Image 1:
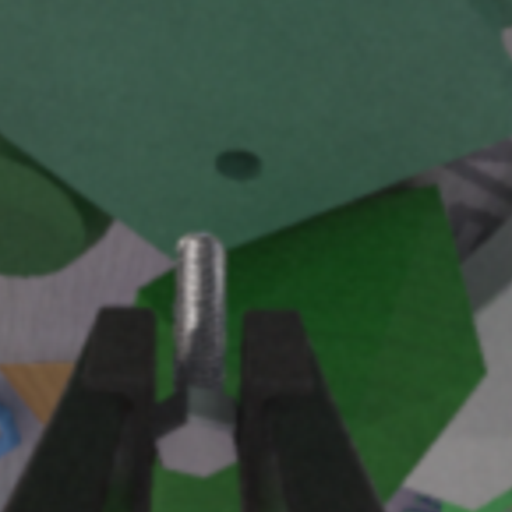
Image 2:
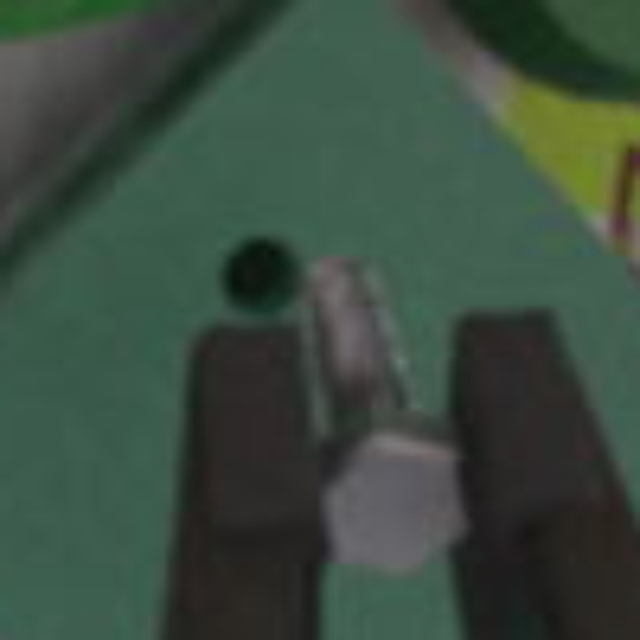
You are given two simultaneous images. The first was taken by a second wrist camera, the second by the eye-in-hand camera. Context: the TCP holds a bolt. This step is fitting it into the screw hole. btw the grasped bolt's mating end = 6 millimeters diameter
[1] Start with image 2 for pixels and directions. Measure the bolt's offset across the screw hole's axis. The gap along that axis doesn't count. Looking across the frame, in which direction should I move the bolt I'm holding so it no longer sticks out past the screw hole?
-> To the left.
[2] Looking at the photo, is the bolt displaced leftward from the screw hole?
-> No
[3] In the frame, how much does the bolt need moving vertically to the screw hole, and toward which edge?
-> 1.5 mm, toward the bottom edge
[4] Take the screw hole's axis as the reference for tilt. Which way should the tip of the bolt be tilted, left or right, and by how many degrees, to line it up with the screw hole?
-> Left, 5 degrees
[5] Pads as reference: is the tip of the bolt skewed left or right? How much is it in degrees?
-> 0°
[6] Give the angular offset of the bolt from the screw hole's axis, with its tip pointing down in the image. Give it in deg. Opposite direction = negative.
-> -14
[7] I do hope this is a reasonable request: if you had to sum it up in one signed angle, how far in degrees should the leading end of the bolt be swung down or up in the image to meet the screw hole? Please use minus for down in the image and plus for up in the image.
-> -14°
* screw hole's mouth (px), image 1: (239, 165)
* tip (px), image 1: (200, 249)
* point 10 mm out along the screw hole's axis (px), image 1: (231, 224)
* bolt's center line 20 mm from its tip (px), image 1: (198, 361)
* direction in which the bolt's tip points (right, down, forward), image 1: [0.01, -0.66, 0.75]
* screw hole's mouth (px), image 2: (262, 277)
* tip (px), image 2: (337, 288)
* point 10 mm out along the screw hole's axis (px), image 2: (283, 299)
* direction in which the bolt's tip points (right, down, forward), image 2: [-0.03, -0.44, 0.90]
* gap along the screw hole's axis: 13.5 mm
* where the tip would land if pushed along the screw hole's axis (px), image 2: (304, 259)
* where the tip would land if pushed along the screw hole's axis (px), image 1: (212, 168)
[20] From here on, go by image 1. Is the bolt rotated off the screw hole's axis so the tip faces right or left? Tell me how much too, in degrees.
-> 5° left
